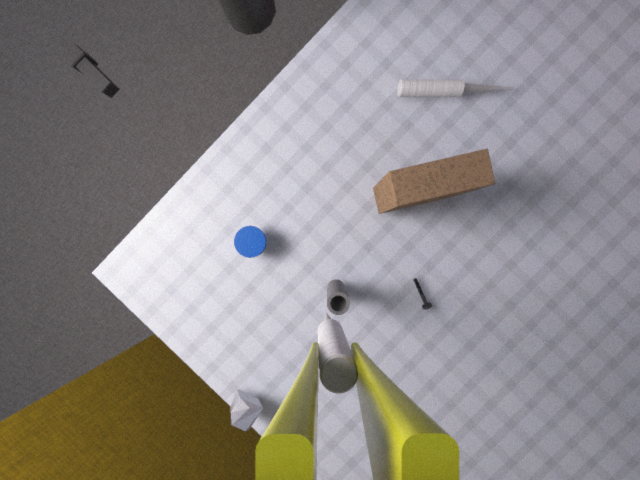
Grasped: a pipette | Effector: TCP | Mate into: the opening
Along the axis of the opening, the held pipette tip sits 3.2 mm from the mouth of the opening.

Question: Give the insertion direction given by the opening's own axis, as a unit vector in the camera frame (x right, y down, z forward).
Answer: [0.02, -0.02, 1.00]
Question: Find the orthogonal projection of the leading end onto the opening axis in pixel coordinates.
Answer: (338, 304)
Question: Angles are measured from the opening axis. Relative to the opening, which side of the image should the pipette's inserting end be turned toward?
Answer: Right
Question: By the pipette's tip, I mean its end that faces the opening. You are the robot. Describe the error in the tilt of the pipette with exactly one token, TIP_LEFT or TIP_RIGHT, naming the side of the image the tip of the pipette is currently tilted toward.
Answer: TIP_LEFT
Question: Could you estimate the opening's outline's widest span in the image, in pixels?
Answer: 16
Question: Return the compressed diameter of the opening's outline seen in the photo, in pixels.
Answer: 16
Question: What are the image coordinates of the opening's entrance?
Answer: (338, 303)
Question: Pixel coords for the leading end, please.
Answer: (326, 313)
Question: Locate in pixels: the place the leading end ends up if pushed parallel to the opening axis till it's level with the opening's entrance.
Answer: (326, 312)
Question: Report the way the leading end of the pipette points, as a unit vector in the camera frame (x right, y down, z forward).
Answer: [-0.03, 0.05, 1.00]
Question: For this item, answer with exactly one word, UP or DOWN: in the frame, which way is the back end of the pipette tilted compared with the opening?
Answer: UP
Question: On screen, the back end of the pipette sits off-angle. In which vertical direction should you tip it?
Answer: Down
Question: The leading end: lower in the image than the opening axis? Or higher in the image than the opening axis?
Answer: lower
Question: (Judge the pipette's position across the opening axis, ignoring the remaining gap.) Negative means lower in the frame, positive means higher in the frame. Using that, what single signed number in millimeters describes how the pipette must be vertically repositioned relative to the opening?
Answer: +7.4 mm
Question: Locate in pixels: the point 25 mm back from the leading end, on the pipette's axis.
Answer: (328, 321)
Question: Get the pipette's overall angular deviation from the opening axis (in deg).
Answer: 5
